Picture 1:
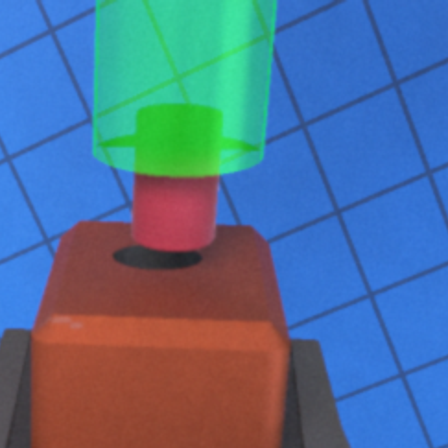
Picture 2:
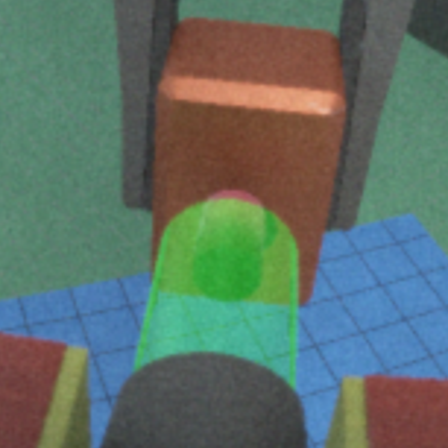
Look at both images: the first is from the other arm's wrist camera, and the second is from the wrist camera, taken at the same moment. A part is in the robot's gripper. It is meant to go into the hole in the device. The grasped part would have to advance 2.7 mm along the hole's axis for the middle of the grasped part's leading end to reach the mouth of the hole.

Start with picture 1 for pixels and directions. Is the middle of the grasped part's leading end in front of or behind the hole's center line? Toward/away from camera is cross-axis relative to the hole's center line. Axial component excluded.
In front

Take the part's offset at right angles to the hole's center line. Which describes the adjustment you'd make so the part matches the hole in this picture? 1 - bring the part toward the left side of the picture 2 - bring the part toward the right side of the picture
1
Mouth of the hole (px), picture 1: [157, 256]
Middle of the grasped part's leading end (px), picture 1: [172, 237]
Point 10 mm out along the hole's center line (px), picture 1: [162, 134]
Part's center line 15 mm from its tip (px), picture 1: [183, 40]
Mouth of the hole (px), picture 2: [242, 229]
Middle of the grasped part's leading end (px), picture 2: [233, 215]
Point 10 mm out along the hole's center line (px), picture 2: [237, 292]
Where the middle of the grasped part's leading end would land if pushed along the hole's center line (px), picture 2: [234, 199]
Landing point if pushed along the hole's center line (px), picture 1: [171, 271]
